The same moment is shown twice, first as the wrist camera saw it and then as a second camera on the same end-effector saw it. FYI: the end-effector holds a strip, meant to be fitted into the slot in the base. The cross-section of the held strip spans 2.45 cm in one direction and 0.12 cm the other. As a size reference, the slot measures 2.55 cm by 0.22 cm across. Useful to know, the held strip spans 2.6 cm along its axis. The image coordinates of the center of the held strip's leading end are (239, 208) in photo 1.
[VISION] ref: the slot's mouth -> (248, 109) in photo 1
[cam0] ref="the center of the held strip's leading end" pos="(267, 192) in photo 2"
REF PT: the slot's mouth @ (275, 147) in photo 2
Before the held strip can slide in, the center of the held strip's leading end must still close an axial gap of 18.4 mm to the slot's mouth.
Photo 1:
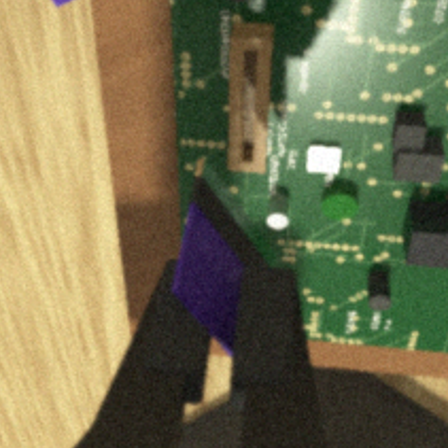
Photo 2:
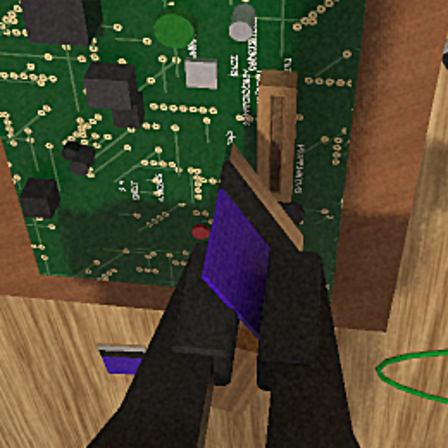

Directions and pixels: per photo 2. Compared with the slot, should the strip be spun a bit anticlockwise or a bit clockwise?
clockwise
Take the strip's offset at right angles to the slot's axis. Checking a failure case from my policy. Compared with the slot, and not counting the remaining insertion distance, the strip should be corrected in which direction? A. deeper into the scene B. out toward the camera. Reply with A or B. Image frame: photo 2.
A
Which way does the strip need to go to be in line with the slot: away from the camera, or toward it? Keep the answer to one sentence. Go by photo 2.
It needs to go away from the camera.
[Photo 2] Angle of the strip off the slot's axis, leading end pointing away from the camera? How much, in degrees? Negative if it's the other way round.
0
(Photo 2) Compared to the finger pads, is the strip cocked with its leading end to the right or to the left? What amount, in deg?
0 degrees
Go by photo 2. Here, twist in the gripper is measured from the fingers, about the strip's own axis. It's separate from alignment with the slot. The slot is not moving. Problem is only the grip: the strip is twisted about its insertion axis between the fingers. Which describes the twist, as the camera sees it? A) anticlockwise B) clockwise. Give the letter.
A
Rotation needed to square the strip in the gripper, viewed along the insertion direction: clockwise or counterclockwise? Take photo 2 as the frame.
Clockwise
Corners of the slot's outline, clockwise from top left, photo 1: (244, 50), (256, 51), (252, 162), (241, 161)
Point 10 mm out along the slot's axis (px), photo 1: (243, 145)
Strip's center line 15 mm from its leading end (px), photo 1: (229, 280)
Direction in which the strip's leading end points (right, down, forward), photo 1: [0.10, -0.58, 0.81]
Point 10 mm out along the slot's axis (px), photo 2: (271, 184)
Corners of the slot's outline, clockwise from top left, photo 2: (271, 96), (283, 97), (279, 193), (269, 192)
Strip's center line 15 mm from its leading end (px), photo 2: (257, 265)
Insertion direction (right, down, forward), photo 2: [0.10, -0.60, 0.80]
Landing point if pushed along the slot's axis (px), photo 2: (276, 121)
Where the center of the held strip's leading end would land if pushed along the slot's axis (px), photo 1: (248, 138)
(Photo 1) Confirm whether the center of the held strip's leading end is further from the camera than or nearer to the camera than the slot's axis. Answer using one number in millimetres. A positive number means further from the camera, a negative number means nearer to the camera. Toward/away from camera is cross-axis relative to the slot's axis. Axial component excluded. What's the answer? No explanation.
+7
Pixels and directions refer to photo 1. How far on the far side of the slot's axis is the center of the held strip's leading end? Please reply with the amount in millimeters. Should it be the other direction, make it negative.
+7
